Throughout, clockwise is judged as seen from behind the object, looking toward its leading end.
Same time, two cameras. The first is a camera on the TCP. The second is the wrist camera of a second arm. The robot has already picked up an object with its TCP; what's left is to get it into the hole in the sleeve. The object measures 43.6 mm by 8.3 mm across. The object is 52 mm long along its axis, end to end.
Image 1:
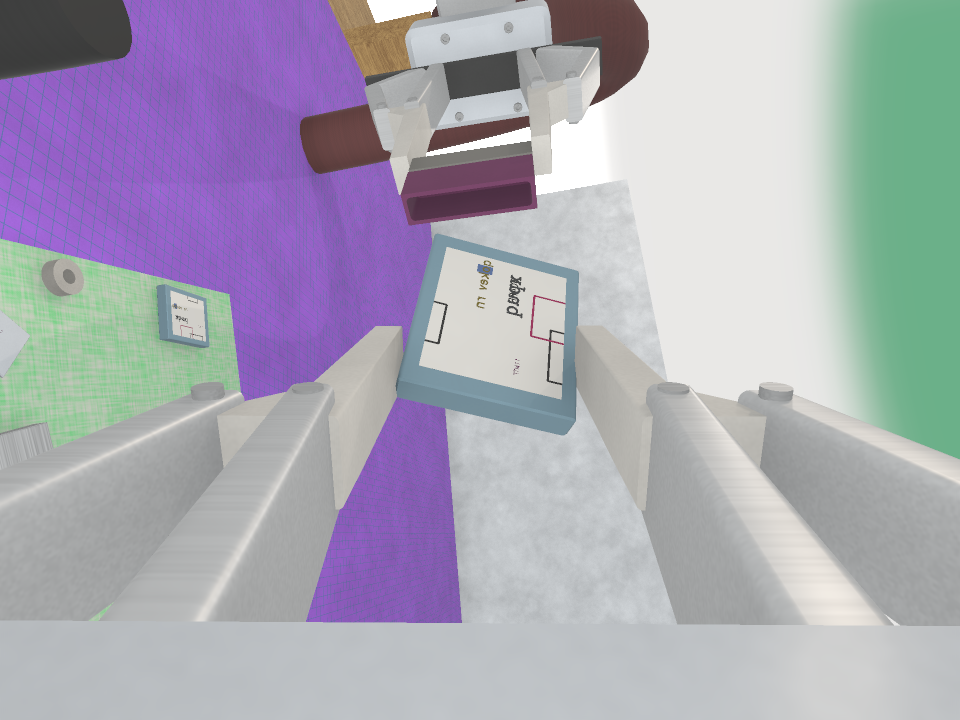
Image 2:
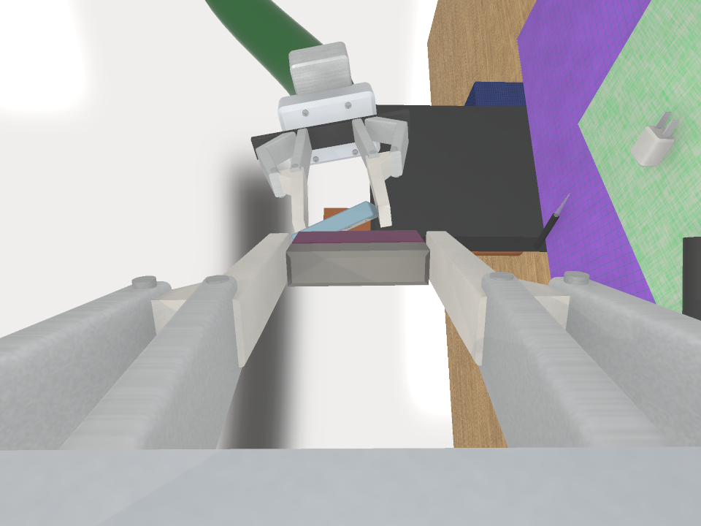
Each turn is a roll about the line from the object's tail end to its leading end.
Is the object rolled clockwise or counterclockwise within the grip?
clockwise
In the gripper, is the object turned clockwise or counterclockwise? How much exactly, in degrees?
14° clockwise
